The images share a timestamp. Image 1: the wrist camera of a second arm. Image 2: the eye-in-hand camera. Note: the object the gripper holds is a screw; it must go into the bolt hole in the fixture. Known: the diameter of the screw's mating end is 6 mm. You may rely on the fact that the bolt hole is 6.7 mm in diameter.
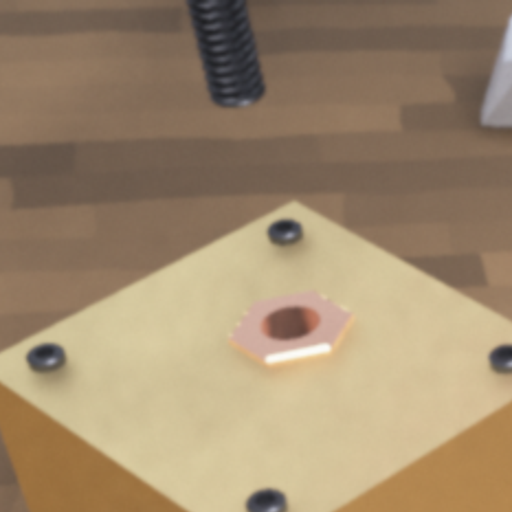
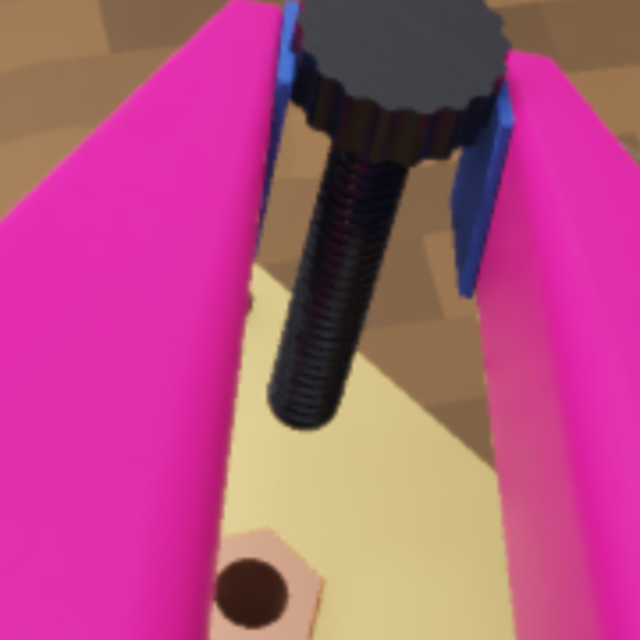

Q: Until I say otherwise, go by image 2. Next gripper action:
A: It's lined up and straight, so guide it straight in.
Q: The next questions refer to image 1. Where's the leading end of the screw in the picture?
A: x=238, y=95
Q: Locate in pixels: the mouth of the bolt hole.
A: x=290, y=323
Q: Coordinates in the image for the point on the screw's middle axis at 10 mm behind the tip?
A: x=217, y=7
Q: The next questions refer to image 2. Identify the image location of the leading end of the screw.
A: x=302, y=401
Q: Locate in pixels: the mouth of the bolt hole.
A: x=251, y=593
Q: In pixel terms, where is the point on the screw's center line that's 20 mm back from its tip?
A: x=347, y=239
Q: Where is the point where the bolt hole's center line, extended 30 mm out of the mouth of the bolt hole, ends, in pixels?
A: x=307, y=391
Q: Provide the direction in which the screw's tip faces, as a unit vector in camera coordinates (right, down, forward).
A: [-0.18, 0.76, 0.62]
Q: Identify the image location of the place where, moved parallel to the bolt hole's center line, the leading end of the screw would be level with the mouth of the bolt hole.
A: x=248, y=595
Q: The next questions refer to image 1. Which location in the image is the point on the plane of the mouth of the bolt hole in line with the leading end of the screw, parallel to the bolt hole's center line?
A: x=292, y=321
